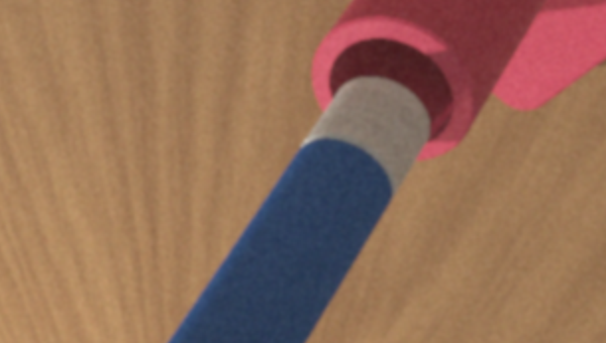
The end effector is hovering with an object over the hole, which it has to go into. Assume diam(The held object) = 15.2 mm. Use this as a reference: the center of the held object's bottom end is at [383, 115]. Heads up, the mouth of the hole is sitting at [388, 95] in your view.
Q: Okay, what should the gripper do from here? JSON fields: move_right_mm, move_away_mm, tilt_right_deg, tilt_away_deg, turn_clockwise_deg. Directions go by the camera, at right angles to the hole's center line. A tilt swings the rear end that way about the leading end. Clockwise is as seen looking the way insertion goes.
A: {"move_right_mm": -0.9, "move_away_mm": -1.0, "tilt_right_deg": 0, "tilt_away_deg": 0, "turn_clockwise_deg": 0}

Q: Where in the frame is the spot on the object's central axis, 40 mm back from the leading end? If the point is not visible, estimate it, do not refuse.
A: [254, 316]

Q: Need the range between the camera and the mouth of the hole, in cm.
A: 13.1 cm

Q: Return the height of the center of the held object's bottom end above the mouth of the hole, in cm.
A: 0.3 cm

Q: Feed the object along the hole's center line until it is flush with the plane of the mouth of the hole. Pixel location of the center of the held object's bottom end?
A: [391, 103]

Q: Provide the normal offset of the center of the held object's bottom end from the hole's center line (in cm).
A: 0.1 cm
